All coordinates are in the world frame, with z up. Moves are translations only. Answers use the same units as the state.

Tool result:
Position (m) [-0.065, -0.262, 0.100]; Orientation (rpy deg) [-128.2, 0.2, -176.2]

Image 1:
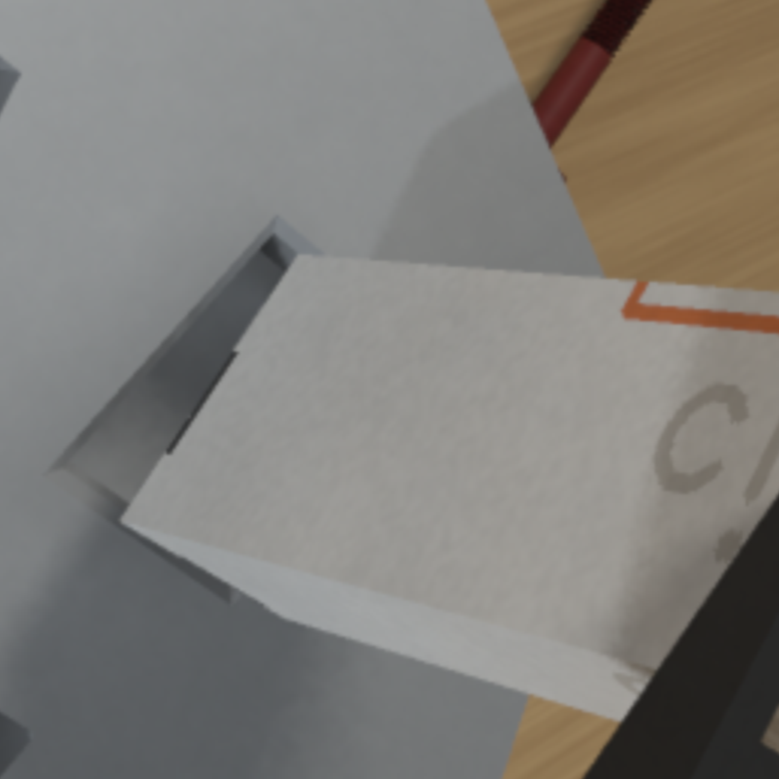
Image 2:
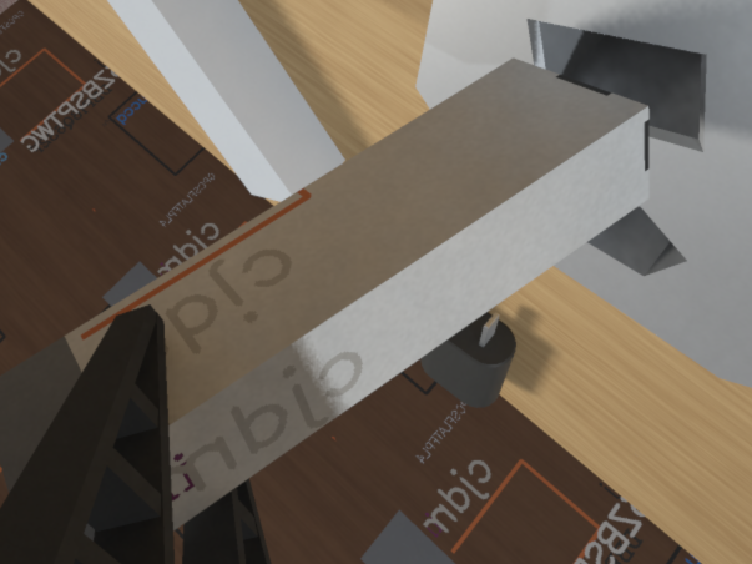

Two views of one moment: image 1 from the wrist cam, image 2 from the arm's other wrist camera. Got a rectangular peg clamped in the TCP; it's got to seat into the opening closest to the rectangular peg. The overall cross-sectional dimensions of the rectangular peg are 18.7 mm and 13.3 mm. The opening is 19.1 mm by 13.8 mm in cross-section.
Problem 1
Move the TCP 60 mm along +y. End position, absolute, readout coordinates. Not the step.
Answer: [-0.065, -0.202, 0.100]
